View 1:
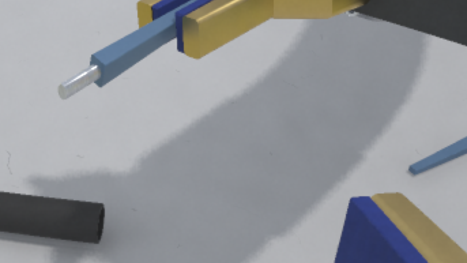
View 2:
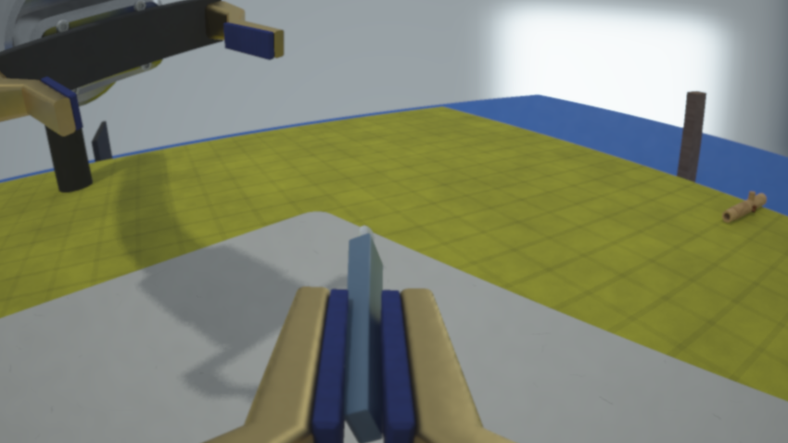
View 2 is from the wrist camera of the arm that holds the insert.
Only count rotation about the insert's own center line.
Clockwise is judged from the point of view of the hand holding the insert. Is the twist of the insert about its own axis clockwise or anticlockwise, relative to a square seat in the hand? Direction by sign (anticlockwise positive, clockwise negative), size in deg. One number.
21.9
